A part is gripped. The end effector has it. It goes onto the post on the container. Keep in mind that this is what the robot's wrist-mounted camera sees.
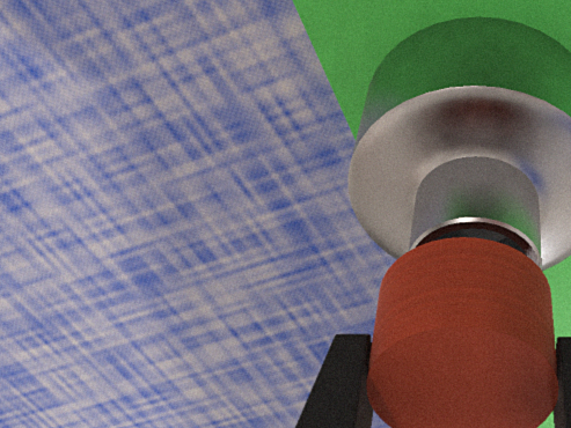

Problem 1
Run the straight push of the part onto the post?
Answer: No. Move the part 1.3 mm right. Then slide it straight on.
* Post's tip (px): [474, 269]
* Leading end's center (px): [465, 298]
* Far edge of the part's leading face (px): [462, 354]
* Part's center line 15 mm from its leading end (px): [462, 376]
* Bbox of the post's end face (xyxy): [410, 221, 539, 313]
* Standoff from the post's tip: 6.2 mm
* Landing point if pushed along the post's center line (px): [466, 270]
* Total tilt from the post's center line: 1°
